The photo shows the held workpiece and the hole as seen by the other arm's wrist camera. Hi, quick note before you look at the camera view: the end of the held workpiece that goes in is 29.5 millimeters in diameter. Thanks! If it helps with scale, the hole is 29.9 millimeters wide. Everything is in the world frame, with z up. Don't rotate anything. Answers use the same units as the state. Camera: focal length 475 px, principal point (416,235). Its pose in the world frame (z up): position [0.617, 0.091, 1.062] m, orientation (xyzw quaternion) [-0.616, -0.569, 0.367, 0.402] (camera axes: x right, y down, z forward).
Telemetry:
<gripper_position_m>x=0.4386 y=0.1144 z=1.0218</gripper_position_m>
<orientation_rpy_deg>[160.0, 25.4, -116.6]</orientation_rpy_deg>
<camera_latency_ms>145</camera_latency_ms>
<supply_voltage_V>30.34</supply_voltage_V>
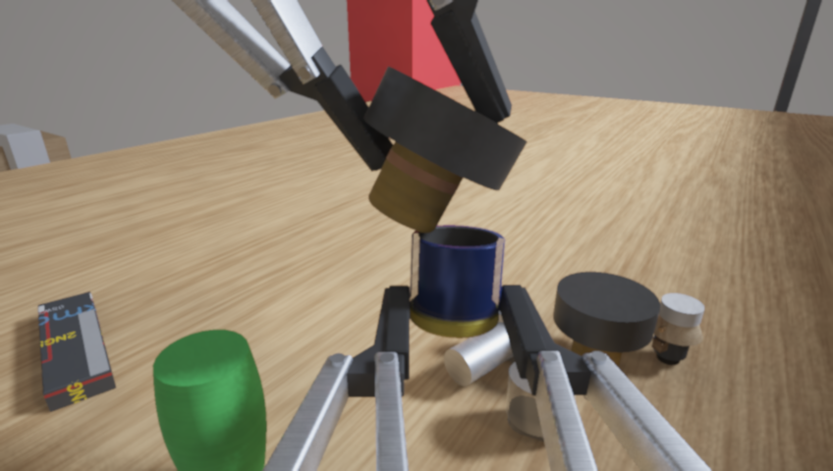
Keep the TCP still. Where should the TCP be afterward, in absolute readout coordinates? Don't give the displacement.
x=0.4386 y=0.1144 z=1.0218
